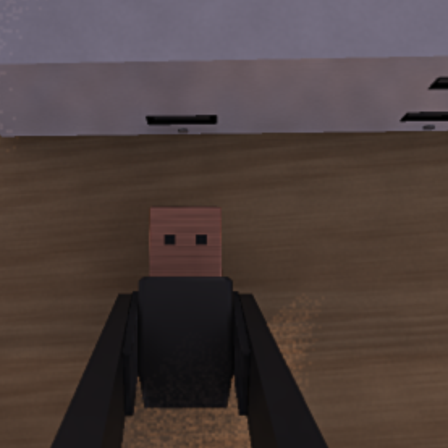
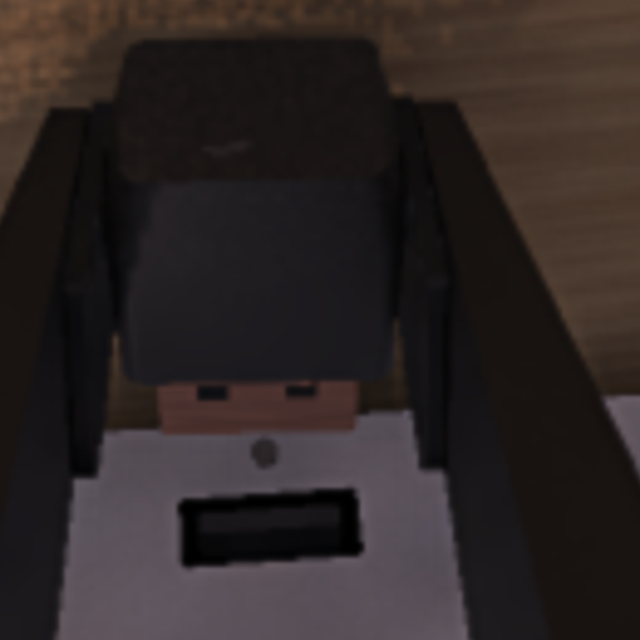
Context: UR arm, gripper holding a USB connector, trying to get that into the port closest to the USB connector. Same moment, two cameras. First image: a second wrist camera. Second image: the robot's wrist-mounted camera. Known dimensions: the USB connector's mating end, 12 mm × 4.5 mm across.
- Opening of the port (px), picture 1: (181, 120)
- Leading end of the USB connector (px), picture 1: (185, 208)
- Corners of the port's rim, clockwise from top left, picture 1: (145, 115), (217, 114), (217, 124), (147, 125)
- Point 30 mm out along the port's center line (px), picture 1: (181, 294)
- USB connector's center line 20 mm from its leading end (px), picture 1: (185, 327)
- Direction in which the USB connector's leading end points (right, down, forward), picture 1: [0.00, -0.98, 0.20]
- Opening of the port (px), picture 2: (270, 527)
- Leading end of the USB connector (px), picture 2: (257, 400)
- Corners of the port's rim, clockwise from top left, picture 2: (177, 499), (356, 486), (364, 555), (180, 568)
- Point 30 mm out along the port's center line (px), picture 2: (268, 312)
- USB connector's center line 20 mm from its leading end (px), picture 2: (254, 234)
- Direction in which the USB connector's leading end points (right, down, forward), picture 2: [0.01, 0.68, 0.73]
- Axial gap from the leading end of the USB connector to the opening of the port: 15.3 mm
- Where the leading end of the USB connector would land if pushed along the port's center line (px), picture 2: (259, 501)
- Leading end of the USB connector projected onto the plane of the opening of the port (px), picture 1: (185, 123)

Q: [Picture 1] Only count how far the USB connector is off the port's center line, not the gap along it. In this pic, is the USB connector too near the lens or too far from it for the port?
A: Too far

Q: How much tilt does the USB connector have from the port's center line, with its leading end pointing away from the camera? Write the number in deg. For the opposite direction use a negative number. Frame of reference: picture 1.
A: -0.3

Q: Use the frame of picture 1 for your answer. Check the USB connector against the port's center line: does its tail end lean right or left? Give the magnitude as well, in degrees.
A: 0.1 degrees right

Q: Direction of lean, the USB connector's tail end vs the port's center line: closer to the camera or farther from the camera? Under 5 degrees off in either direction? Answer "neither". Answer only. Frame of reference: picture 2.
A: neither
